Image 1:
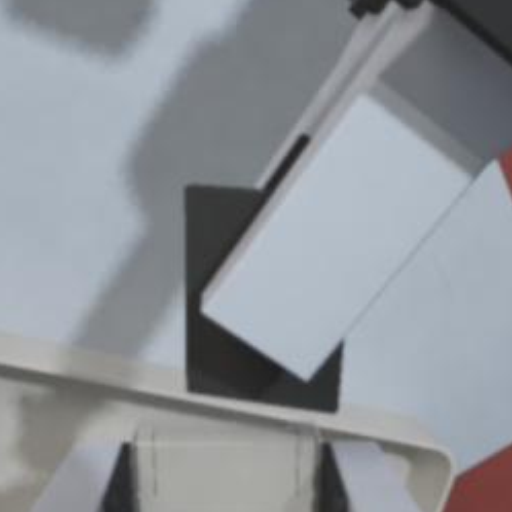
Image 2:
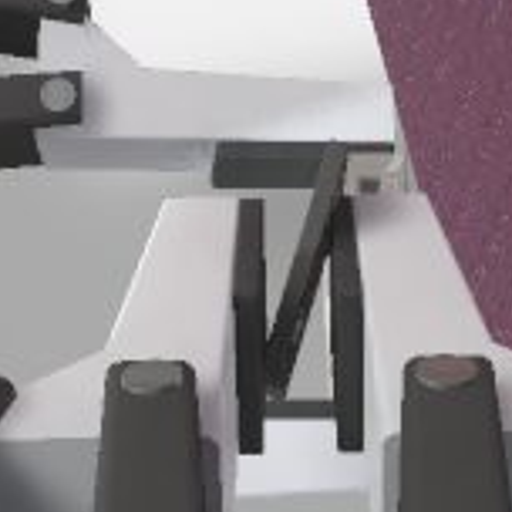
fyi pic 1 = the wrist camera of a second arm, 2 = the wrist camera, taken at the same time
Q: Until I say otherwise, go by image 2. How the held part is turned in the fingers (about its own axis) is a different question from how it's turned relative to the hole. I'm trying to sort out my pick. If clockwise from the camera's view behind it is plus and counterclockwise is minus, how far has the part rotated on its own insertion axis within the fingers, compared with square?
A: 18°
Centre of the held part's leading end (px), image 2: (304, 302)
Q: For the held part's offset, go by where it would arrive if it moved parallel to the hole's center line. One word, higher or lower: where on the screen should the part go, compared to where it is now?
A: higher
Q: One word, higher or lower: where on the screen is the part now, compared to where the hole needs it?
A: lower
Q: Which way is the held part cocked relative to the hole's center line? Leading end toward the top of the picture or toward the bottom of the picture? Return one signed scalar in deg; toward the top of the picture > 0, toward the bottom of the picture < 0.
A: 1
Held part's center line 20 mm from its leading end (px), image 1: (265, 275)
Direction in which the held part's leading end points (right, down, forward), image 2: [0.02, 0.26, 0.96]
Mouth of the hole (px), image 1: (225, 430)
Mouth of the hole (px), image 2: (373, 270)
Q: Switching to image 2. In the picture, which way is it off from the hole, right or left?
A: left
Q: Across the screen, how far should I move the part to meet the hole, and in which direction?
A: 9 mm to the right
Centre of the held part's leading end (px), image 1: (260, 401)
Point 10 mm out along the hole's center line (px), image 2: (380, 256)
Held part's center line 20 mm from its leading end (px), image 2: (305, 275)
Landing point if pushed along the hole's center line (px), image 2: (301, 313)
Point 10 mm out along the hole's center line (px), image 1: (225, 376)
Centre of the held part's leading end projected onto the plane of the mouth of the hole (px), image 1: (259, 455)
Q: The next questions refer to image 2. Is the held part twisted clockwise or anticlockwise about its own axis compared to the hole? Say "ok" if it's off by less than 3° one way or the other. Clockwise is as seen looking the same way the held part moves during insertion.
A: Clockwise
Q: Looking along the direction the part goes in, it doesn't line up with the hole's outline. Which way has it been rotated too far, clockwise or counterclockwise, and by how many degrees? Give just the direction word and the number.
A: clockwise 18
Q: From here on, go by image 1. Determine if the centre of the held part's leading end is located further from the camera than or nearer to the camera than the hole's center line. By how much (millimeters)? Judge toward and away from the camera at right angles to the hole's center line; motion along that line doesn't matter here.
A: 9 mm nearer
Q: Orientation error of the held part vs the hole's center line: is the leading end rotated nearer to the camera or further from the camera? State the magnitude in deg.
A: 2° further
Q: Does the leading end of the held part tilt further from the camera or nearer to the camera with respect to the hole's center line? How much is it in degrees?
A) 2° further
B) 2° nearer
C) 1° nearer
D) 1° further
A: A
